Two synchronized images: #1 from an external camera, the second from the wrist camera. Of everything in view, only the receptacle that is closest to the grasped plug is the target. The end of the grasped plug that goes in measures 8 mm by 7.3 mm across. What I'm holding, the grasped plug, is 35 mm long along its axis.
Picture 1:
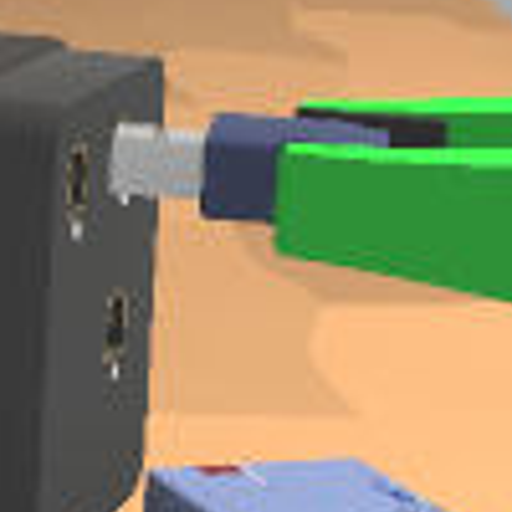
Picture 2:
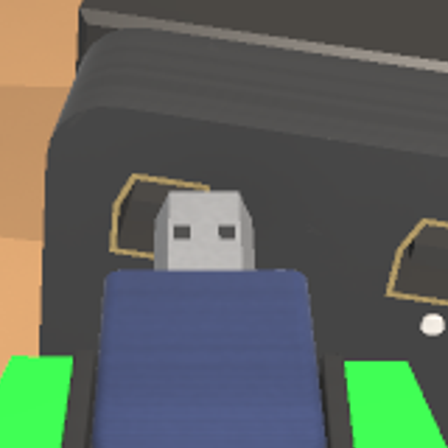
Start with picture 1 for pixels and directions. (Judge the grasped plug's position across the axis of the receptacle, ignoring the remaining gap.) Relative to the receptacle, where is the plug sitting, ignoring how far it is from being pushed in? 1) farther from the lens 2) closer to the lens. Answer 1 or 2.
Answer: 1

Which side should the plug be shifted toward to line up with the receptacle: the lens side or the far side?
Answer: the lens side

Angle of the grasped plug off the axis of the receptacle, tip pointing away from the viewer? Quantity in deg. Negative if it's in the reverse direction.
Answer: -7

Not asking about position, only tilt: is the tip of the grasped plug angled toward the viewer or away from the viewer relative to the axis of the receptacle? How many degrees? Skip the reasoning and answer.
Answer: Toward, 7°

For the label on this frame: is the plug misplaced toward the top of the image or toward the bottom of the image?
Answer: Top

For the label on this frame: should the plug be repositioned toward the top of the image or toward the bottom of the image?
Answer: Bottom
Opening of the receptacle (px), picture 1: (77, 179)
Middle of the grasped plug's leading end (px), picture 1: (114, 156)
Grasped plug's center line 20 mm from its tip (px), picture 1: (269, 169)
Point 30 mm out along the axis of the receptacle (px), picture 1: (307, 202)
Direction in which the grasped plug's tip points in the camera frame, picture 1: [-0.99, -0.08, 0.12]
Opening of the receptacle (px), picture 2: (165, 220)
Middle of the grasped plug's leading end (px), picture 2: (203, 226)
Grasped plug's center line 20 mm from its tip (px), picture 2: (206, 395)
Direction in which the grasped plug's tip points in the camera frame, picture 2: [0.01, -0.63, 0.78]
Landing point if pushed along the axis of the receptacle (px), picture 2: (208, 200)
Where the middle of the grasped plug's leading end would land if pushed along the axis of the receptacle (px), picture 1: (85, 153)
